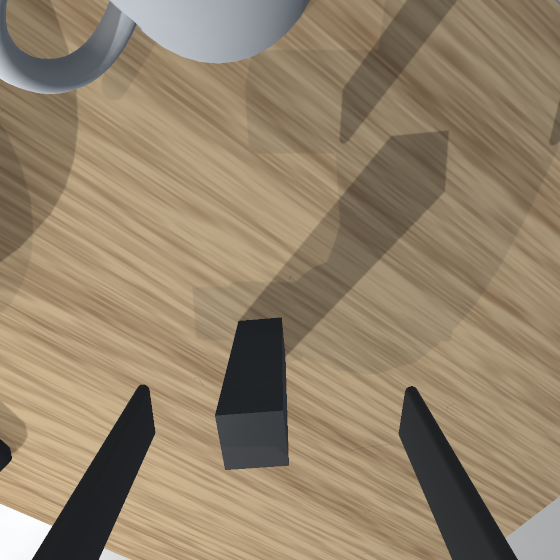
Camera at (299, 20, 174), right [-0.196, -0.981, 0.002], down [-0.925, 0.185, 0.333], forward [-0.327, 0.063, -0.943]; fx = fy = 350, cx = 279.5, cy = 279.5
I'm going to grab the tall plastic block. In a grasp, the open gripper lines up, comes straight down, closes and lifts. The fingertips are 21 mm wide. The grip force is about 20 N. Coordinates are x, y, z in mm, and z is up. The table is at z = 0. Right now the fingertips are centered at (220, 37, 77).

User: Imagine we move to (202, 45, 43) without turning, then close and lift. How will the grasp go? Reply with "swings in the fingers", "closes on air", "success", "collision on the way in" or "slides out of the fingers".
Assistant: success
